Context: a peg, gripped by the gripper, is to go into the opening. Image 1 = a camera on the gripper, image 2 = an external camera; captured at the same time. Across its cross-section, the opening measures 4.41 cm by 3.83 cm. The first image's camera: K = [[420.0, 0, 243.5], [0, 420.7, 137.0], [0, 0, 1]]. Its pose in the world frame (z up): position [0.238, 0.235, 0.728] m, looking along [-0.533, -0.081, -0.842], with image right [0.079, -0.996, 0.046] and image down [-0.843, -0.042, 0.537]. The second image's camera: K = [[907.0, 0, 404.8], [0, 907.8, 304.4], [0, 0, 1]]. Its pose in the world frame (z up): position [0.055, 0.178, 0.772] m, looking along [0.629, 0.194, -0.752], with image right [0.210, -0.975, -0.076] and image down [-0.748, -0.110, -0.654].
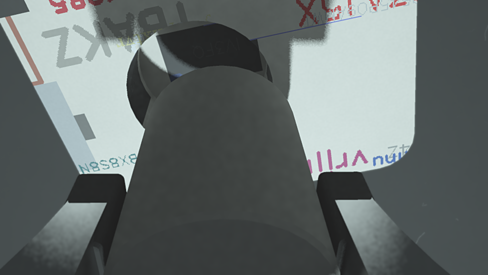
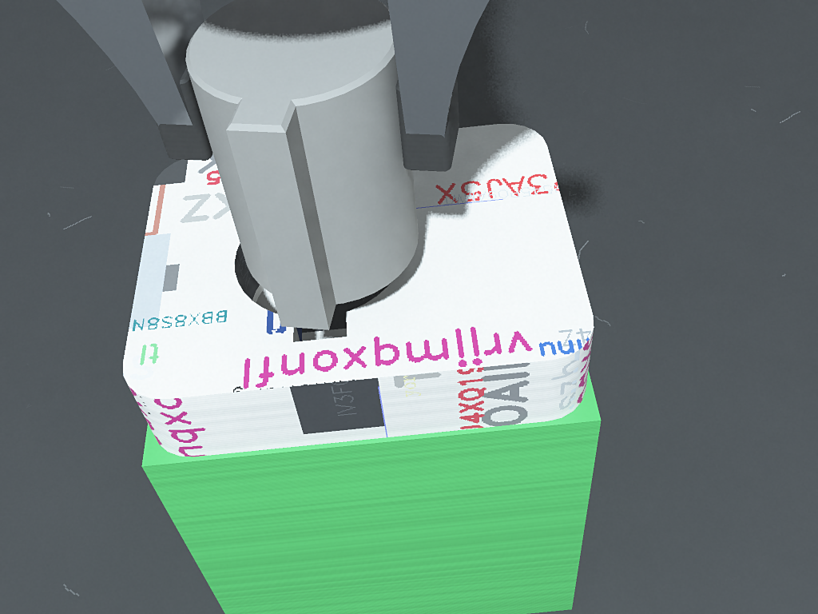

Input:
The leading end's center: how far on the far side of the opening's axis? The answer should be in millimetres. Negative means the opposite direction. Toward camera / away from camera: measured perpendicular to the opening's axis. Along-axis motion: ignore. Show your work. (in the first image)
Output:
The first image: leading end at (222, 132), opening at (200, 93)
The second image: leading end at (331, 241), opening at (319, 252)
Let g be the gap along the axis, d the offset away from the first image's camera, and s the offset to the right in the first image
s ≈ 5.9 mm
In the first image it looks 9.3 mm out along the axis: 0.45 g + 0.89 d - 0.05 s = 9.3
In the second image it looks 1.8 mm out along the axis: 0.71 g - 0.64 d - 0.29 s = 1.8
Solving: g = 10.1 mm, d = 5.7 mm
Final answer: 5.7
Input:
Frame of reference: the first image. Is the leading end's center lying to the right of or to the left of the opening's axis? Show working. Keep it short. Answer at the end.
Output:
Leading end at (222, 132), opening at (200, 93)
Gap along the axis ≈ 10.0 mm
Pushed straight in, it lands at (222, 113)
Its miss has a component of 22.2 px right
Scale that way ≈ 3.76 px/mm
Offset = 22.2 / 3.76 = 5.9 mm
Final answer: Right
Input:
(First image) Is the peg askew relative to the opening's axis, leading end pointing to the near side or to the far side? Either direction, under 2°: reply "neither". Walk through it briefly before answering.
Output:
If it were straight, the peg would be seen about 32° from end-on
It's seen about 32° from end-on
Its back end leans 32 - 32 = 0°
Final answer: neither
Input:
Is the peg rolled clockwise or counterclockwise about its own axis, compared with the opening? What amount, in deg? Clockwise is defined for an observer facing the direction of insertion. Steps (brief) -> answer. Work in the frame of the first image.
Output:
Across its leading end, its midline runs from (152, 133) to (290, 132)
Matched to the opening, that would run from (155, 146) to (290, 119)
So it's rolled about 13° clockwise
Final answer: 13° clockwise
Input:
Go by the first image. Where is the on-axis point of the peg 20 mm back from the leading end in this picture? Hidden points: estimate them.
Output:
(222, 183)
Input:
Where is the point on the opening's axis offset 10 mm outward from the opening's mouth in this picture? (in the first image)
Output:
(199, 111)
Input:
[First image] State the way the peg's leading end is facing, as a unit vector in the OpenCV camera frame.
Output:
[-0.05, -0.54, 0.84]
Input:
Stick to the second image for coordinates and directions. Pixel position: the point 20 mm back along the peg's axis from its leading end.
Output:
(317, 168)
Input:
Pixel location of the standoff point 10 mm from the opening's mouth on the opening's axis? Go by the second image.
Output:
(312, 220)
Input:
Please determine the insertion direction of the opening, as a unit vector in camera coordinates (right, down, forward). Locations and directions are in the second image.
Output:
[0.08, 0.65, 0.75]
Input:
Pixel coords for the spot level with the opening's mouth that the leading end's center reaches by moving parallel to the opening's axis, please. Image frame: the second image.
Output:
(338, 274)
